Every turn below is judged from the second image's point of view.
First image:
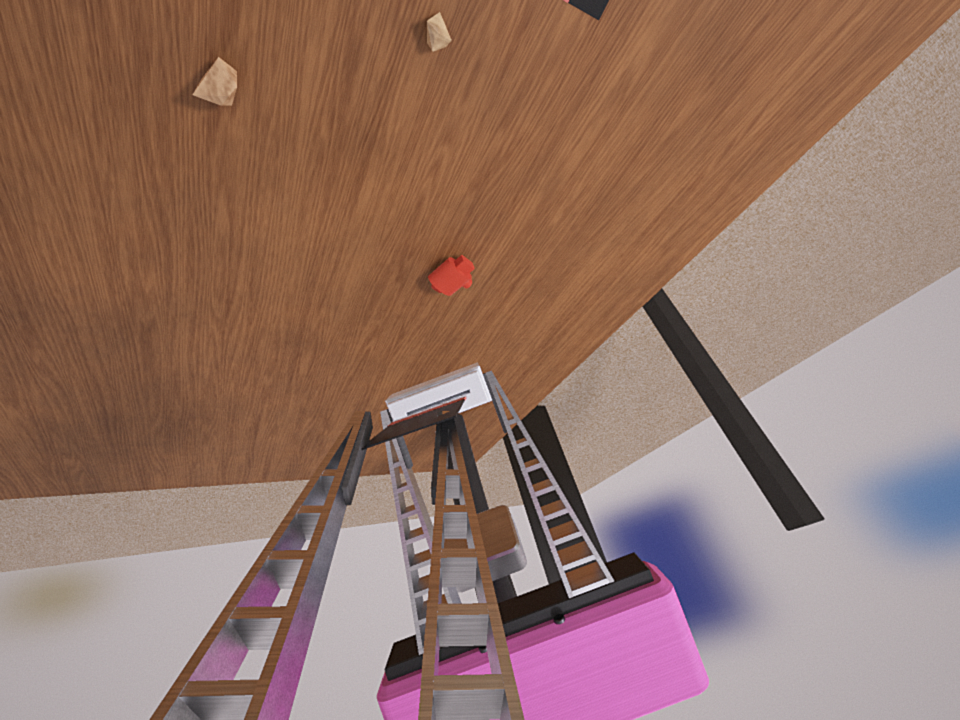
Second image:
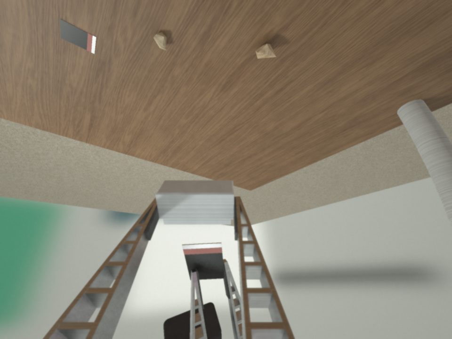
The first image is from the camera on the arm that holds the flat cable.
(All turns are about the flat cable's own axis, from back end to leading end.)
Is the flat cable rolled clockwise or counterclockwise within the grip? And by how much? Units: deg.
20° clockwise
